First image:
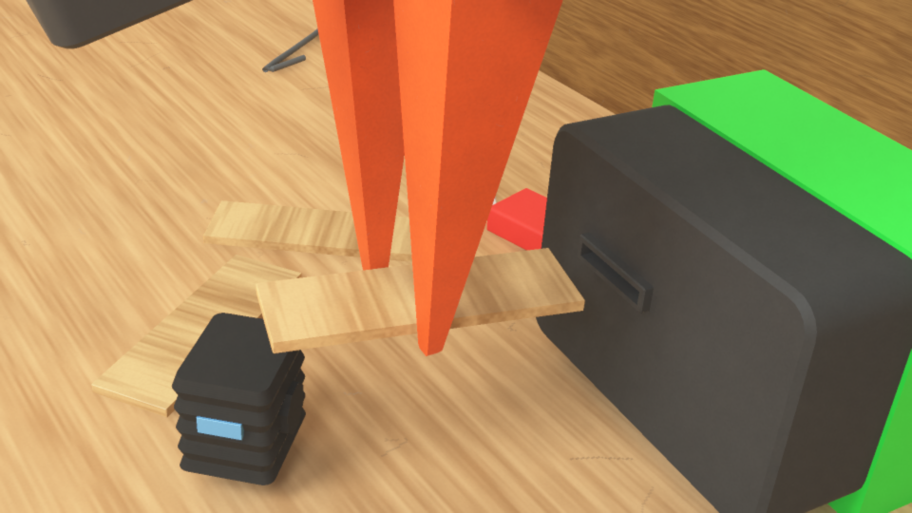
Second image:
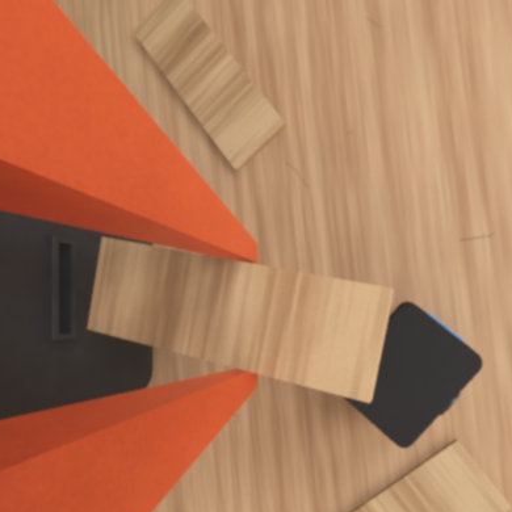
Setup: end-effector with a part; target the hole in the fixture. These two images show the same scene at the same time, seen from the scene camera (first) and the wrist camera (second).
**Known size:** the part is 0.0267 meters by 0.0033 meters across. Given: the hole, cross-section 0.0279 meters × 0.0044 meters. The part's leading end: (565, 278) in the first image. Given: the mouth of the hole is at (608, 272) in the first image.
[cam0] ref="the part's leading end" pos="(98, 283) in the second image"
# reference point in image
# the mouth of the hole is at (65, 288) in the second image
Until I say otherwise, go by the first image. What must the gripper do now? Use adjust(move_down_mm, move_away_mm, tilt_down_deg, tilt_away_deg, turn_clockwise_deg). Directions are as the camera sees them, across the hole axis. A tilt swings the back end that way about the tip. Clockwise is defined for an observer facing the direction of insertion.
adjust(1.7, 2.7, 7, -9, 0)
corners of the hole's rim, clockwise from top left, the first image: (582, 242), (639, 291), (637, 305), (580, 255)
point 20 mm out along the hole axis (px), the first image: (549, 288)
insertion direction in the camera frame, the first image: [0.88, -0.21, 0.43]
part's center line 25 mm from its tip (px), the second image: (171, 299)
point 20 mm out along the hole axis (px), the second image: (118, 287)
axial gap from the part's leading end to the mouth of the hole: 16 mm
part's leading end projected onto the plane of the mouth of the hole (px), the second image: (56, 284)
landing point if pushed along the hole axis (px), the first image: (612, 265)
